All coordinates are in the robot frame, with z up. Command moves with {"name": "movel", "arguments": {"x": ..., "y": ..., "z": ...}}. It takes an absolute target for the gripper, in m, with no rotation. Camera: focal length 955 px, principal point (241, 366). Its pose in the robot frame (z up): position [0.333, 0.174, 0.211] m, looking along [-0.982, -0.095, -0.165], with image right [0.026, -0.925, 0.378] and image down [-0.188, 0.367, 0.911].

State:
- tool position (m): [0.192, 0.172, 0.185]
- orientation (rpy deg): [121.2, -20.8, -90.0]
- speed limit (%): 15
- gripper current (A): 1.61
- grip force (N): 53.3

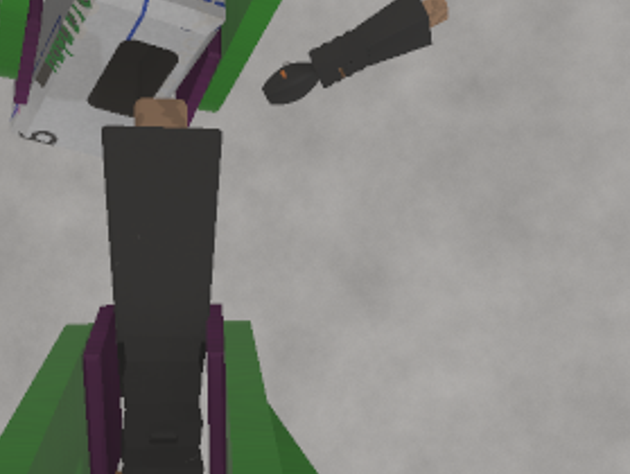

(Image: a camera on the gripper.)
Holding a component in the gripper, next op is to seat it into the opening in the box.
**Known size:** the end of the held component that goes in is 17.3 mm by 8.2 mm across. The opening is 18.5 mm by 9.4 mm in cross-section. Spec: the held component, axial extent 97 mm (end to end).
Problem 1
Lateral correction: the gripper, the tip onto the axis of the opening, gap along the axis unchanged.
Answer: {"name": "movel", "arguments": {"x": 0.195, "y": 0.176, "z": 0.183}}
